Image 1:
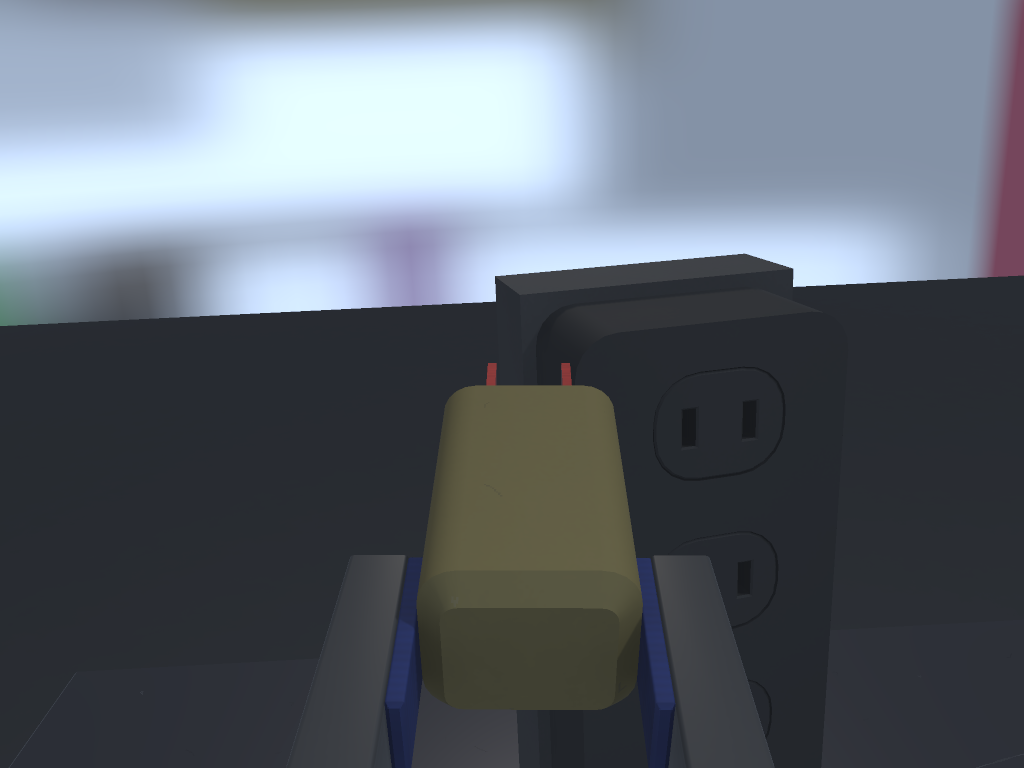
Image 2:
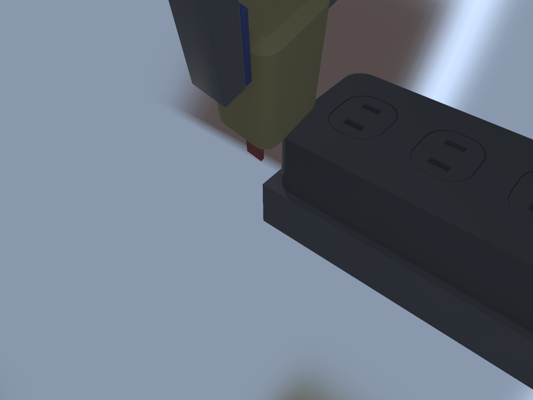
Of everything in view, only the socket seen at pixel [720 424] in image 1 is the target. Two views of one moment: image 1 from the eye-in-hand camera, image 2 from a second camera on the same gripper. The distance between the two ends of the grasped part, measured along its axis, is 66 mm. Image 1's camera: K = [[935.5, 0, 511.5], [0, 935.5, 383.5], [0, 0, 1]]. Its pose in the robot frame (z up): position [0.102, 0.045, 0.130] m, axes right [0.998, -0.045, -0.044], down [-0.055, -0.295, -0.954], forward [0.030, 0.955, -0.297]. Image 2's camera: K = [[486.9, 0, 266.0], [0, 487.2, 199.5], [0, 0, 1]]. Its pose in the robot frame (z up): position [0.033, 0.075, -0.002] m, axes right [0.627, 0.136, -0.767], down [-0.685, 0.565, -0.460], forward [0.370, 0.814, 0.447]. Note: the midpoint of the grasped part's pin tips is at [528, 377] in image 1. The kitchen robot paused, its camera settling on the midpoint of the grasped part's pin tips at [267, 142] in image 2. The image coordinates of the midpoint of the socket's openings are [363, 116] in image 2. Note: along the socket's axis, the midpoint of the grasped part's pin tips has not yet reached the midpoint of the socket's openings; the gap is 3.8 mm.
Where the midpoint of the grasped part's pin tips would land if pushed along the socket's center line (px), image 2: [267, 151]
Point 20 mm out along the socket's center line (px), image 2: [371, 70]
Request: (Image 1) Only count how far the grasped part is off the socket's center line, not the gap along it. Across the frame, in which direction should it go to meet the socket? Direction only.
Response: right
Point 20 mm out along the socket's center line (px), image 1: [772, 461]
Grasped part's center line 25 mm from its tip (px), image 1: [529, 459]
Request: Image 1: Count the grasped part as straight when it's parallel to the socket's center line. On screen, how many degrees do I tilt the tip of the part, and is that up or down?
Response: 14°, down
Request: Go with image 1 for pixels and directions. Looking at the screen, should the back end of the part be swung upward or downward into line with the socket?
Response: upward
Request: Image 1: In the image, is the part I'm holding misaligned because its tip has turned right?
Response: Yes
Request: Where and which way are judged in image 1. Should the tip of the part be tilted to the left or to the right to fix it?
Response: The tip should be tilted to the left.
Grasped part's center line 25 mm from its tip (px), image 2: [267, 100]
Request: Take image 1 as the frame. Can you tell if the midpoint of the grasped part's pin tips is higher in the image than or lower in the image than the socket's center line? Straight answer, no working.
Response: Higher
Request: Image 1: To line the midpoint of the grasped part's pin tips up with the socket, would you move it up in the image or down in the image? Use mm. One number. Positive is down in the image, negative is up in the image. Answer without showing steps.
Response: 13.4
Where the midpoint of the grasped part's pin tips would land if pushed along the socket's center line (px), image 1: [523, 371]
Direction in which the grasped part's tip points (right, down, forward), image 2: [0.01, 0.40, 0.92]
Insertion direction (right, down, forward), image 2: [0.01, 0.69, 0.72]
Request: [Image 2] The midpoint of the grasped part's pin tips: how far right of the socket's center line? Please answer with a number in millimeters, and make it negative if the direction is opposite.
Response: -33.7
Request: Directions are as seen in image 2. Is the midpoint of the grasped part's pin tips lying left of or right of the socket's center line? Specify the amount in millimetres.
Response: 33.7 mm left
